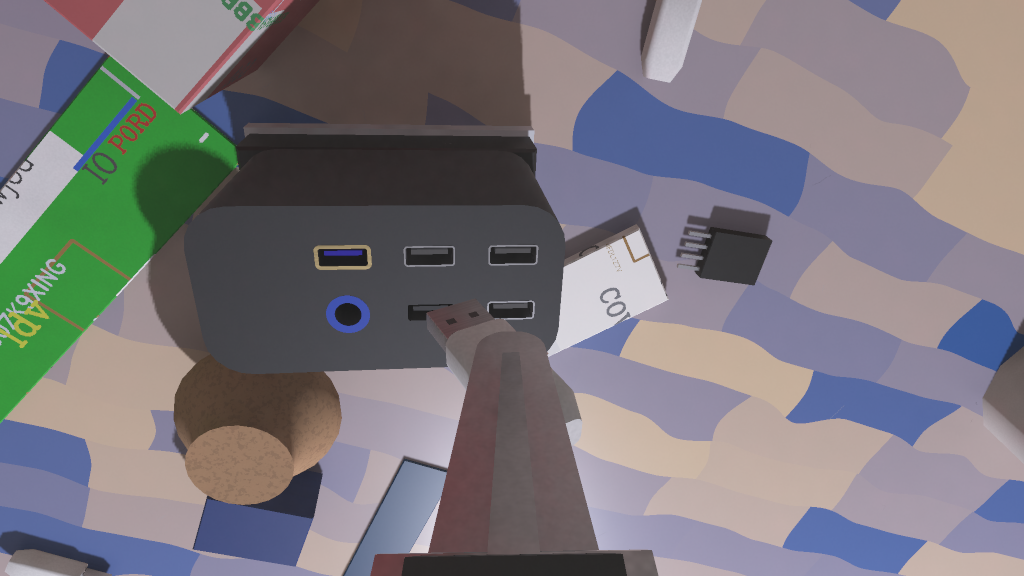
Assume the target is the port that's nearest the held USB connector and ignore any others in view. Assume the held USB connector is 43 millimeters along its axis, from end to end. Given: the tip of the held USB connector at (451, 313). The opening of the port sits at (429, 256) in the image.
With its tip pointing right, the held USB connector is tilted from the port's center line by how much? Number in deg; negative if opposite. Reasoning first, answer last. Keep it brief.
Tip at (451, 313)
10 mm back along its center line: (472, 337)
If it were straight, that would be at (453, 336)
The difference has a component of 19.0 px right
At about 4.83 px/mm, that's 19.0 / 4.83 = 3.9 mm
Its back end leans asin(3.9 / 10) = 23° that way, so its tip points left
=> -23
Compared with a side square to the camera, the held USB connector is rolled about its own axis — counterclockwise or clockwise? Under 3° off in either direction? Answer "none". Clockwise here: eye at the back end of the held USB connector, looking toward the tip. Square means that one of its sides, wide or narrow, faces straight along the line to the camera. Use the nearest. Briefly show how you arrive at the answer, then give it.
Across its tip, its midline runs from (426, 320) to (475, 305)
Square to the camera, that would run from (430, 330) to (472, 295)
So it's rolled about 30° clockwise
=> Clockwise
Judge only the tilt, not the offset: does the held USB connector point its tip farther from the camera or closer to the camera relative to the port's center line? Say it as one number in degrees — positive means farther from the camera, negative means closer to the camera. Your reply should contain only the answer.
-6
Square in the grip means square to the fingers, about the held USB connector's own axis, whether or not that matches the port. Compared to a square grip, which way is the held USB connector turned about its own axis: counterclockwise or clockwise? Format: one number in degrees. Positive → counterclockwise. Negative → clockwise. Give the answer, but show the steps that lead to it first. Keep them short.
Across its tip, its midline runs from (426, 320) to (475, 305)
Square in the fingers, that would run from (426, 320) to (475, 306)
So it's rolled about 1° counterclockwise
=> 1
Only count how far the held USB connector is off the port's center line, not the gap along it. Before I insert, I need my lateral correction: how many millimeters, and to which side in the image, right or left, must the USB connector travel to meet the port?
4.6 mm, left
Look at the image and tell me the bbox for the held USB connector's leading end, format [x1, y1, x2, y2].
[425, 297, 475, 329]
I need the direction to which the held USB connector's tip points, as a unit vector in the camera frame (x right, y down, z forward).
[-0.50, -0.48, 0.72]
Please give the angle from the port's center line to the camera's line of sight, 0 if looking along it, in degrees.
24°
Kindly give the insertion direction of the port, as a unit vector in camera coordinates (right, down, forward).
[-0.12, -0.45, 0.89]
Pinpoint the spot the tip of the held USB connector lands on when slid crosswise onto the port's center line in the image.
(430, 313)
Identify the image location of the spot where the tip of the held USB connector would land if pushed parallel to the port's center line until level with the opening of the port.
(447, 256)
